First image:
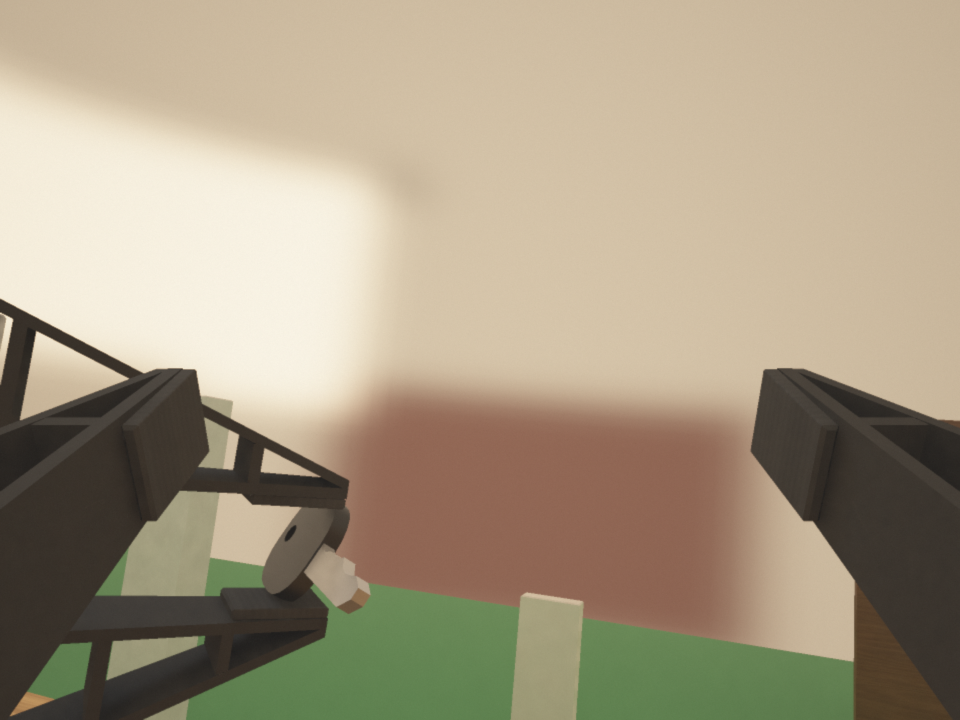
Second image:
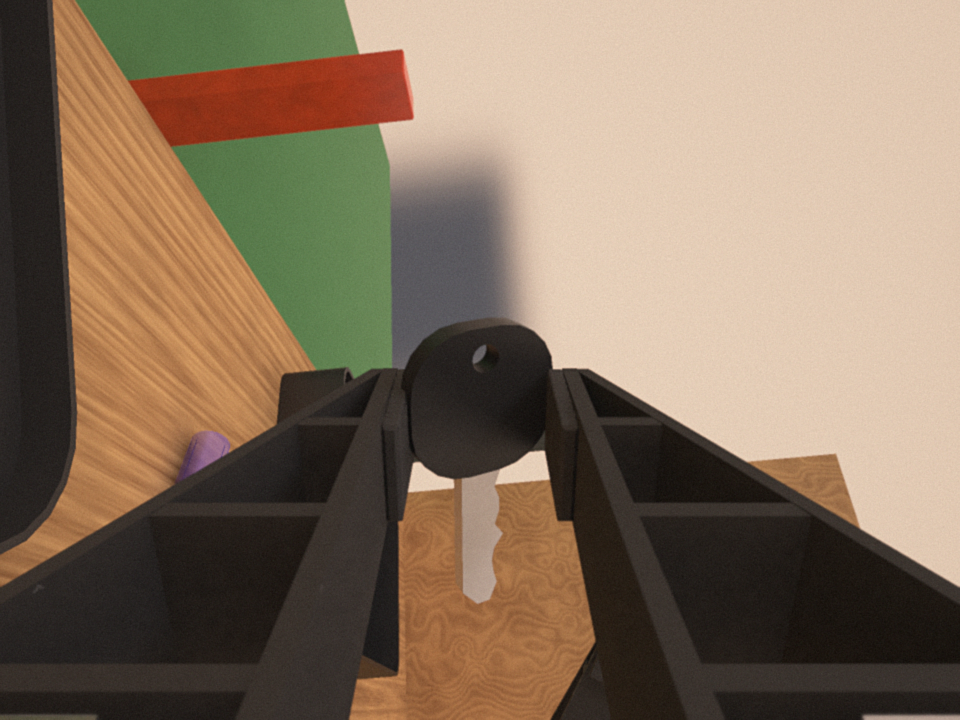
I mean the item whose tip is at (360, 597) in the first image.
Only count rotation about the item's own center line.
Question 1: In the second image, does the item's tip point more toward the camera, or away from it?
away

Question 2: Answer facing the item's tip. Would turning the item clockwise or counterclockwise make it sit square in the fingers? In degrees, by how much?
counterclockwise, 28°

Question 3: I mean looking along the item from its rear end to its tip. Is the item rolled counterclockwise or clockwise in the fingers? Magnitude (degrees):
counterclockwise, 28°

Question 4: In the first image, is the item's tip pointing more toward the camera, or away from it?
toward

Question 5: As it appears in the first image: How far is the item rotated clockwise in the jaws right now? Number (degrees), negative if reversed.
28

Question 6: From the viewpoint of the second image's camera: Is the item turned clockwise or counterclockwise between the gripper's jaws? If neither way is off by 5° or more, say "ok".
counterclockwise
